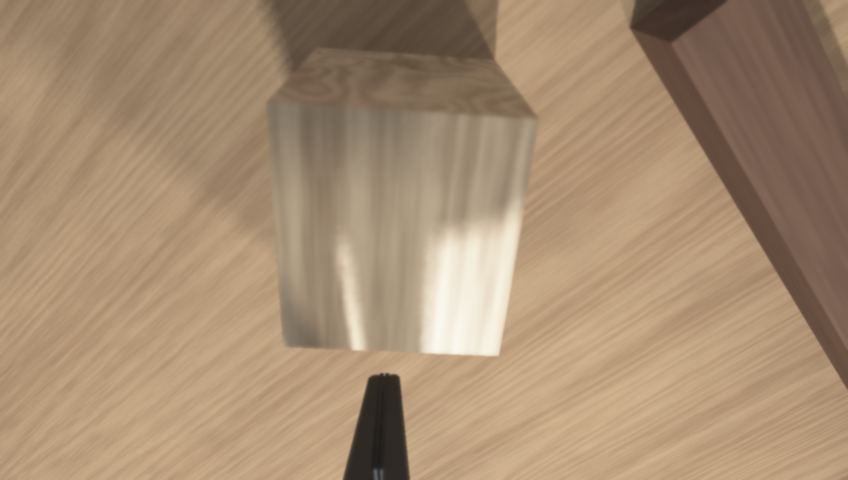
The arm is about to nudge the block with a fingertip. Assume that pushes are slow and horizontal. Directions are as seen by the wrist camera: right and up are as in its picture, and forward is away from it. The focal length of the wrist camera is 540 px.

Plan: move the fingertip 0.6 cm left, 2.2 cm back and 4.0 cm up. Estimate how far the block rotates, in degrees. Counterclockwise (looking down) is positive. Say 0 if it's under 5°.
-10
